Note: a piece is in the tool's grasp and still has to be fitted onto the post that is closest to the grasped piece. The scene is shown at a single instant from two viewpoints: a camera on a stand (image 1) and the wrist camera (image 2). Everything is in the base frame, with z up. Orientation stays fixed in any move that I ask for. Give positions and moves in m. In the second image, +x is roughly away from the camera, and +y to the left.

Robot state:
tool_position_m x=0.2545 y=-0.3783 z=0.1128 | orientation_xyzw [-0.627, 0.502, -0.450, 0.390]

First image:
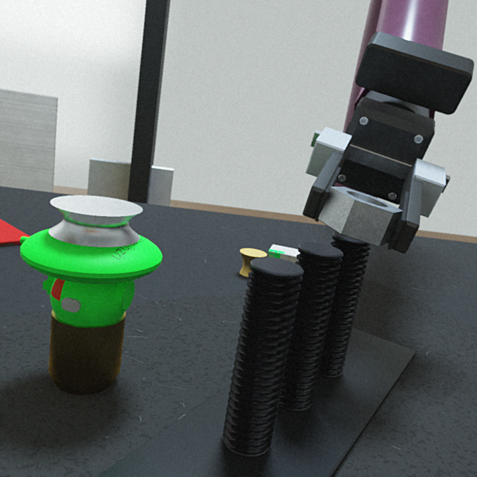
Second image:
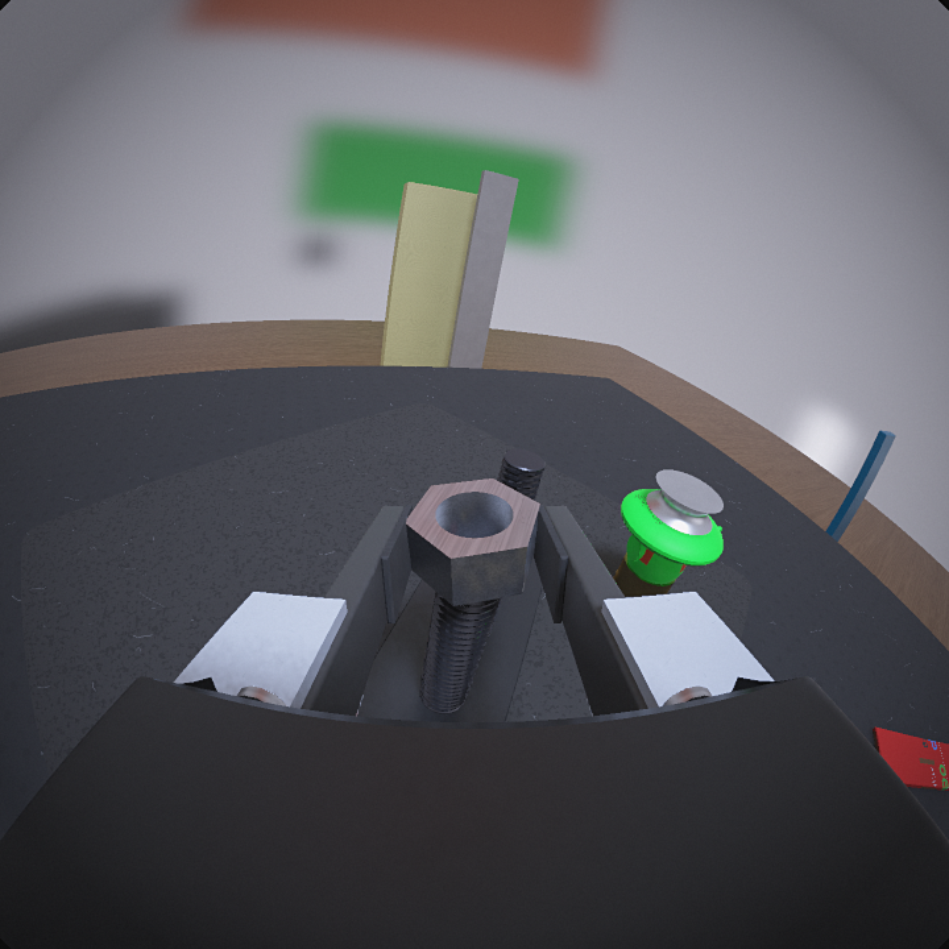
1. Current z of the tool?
0.1128
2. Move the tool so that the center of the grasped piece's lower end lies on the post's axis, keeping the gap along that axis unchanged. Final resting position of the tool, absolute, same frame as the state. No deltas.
x=0.2520 y=-0.3786 z=0.1128
